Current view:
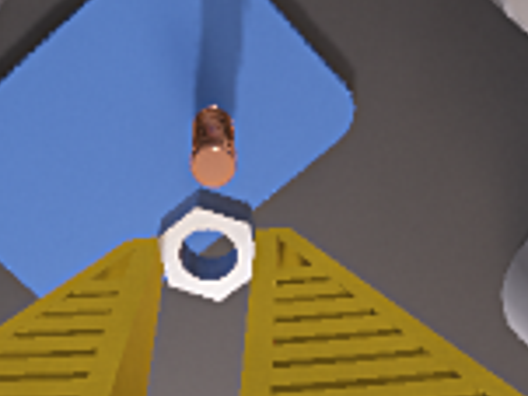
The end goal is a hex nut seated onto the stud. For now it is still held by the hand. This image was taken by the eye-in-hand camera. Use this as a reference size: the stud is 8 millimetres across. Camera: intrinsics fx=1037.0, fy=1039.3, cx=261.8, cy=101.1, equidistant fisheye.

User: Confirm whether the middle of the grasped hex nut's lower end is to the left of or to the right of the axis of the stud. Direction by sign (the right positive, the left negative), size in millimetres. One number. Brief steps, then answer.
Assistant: Leading end at (211, 232), stud at (213, 167)
Gap along the axis ≈ 31.5 mm
Pushed straight on, it lands at (210, 148)
Its miss has a component of 2.9 px to the left
Scale that way ≈ 5.82 px/mm
Offset = 2.9 / 5.82 = 0.5 mm
Answer: -0.5
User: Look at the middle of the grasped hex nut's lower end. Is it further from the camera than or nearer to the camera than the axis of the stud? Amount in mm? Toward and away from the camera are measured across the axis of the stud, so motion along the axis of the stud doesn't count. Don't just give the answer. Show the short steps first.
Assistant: Leading end at (211, 232), stud at (213, 167)
Gap along the axis ≈ 31.5 mm
Pushed straight on, it lands at (210, 148)
Its miss has a component of 18.8 px nearer to the camera
Scale that way ≈ 5.38 px/mm
Offset = 18.8 / 5.38 = 3.5 mm
Answer: 3.5 mm nearer
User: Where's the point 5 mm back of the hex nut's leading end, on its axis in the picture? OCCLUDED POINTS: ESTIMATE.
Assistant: (209, 249)
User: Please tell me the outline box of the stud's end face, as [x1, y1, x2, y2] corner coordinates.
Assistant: [191, 147, 235, 187]
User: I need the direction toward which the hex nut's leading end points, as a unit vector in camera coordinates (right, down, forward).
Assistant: [0.02, -0.35, 0.94]
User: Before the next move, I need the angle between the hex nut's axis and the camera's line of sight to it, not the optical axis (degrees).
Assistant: 28
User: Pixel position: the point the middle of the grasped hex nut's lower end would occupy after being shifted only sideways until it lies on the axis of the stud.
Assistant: (215, 253)
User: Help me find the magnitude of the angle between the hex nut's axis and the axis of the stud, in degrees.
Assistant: 4
